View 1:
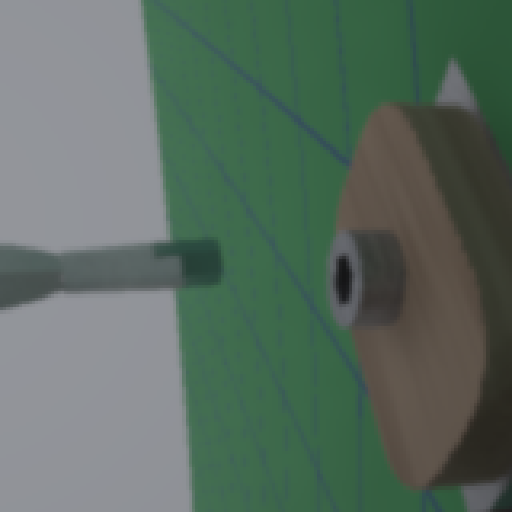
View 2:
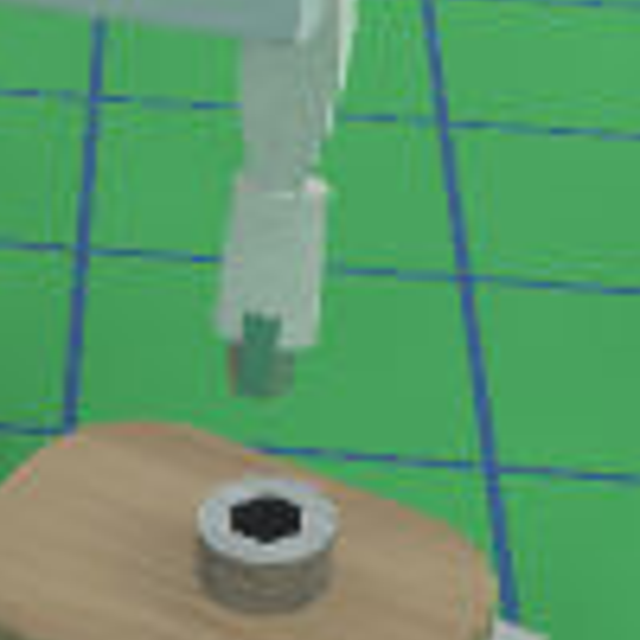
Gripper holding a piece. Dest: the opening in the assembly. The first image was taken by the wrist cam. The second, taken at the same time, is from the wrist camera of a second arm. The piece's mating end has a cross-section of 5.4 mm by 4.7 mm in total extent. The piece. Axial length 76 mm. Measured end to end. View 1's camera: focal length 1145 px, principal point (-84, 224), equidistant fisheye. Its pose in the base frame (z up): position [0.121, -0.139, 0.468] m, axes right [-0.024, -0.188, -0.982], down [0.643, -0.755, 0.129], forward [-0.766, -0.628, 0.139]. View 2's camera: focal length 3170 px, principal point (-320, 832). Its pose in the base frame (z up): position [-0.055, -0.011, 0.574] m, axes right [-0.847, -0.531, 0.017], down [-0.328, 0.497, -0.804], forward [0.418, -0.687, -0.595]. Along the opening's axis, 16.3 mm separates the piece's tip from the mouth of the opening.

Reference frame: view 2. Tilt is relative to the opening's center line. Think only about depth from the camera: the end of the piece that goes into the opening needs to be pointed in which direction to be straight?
Away from the camera
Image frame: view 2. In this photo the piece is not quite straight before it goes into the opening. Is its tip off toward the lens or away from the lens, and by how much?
Toward the lens, 5°
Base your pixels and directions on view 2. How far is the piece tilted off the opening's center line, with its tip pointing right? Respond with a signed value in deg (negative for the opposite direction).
-3
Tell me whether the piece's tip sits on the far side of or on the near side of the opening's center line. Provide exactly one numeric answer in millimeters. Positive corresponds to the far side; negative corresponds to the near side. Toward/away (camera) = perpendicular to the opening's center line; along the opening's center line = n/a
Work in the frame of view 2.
-3
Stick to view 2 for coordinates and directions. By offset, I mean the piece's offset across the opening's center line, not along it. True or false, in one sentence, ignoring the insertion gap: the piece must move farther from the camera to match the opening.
True, it must move farther from the camera.
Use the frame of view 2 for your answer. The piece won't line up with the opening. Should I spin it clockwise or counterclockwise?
Spin it 19° clockwise.
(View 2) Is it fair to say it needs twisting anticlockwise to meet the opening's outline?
No
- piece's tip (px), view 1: (218, 261)
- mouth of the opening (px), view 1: (343, 279)
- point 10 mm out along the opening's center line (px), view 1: (265, 280)
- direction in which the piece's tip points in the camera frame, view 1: [0.99, -0.07, -0.09]
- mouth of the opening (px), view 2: (266, 518)
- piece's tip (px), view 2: (258, 384)
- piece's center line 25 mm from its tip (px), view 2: (290, 101)
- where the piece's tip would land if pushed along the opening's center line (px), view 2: (252, 540)
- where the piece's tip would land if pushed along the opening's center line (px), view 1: (349, 259)
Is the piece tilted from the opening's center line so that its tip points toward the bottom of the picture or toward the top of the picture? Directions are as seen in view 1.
up
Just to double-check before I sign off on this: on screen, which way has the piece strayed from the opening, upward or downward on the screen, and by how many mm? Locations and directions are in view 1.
Upward, 2 mm
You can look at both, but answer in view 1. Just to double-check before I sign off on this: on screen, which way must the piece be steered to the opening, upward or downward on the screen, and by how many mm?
Downward, 2 mm
